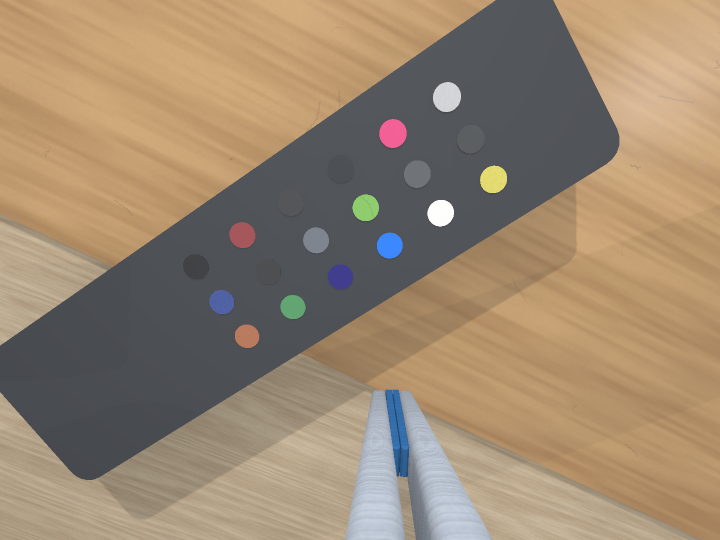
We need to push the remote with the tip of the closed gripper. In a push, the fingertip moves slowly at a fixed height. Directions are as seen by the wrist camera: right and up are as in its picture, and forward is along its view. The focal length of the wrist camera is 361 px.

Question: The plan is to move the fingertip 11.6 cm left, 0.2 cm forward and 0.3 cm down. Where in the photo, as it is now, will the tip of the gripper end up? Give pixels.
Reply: [19, 407]

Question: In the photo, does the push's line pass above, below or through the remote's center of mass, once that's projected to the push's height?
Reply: Below it

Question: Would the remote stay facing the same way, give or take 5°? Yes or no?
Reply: No
